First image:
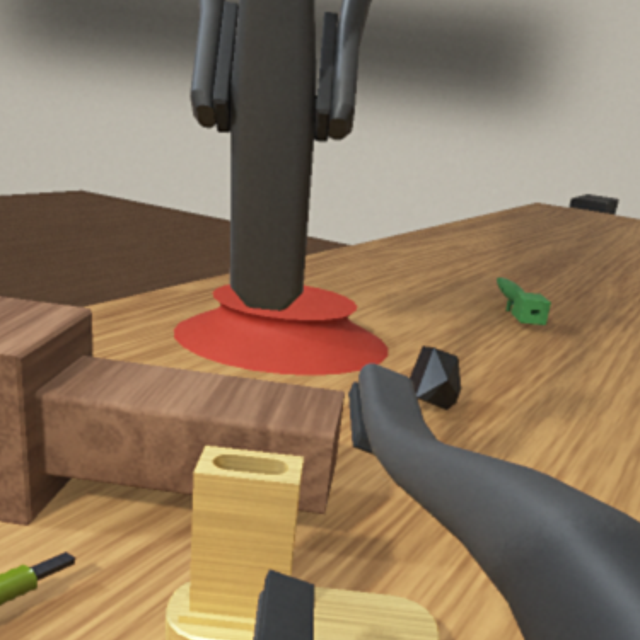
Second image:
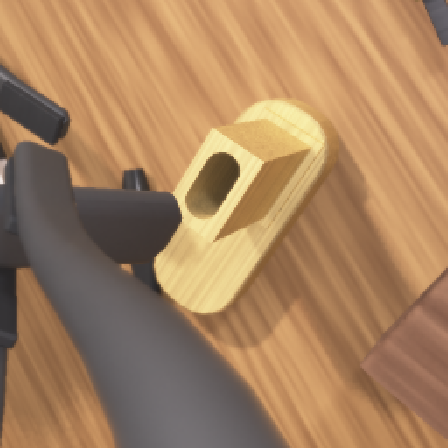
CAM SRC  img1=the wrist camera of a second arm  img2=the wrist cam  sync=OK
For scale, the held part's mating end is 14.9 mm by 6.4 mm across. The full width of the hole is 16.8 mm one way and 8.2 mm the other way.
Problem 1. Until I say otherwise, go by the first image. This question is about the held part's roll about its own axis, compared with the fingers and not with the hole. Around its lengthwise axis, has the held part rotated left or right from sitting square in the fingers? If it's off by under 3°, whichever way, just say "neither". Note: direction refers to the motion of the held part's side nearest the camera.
neither
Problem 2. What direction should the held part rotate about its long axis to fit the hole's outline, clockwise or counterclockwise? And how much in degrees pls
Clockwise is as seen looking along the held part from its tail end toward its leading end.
1° clockwise
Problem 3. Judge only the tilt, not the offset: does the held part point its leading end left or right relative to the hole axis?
right
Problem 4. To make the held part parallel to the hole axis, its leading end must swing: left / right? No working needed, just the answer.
left
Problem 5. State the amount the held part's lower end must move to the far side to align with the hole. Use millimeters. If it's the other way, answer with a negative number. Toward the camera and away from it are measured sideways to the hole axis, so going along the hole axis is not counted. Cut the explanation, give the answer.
-5.9
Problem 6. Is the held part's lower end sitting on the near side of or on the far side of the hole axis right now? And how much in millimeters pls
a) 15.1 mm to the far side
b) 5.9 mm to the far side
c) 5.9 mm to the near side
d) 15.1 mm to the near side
b
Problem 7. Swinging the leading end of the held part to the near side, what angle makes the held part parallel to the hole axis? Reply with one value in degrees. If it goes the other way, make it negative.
+16
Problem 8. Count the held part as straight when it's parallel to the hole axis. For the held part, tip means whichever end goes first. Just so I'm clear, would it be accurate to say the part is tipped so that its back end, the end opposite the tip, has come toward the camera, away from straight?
Yes
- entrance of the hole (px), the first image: (250, 464)
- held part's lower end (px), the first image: (266, 304)
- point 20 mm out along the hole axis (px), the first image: (256, 378)
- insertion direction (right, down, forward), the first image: [-0.11, 0.90, 0.43]
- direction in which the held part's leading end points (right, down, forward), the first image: [-0.08, 0.74, 0.67]
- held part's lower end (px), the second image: (167, 228)
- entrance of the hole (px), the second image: (212, 186)
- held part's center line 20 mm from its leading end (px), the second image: (93, 227)
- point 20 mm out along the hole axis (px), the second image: (174, 198)
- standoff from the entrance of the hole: 34.0 mm
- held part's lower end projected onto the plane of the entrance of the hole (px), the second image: (233, 202)
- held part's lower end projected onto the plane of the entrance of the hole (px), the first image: (255, 453)
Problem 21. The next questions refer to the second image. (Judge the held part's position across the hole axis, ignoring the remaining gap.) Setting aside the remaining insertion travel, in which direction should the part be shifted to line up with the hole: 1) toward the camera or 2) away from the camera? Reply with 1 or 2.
2
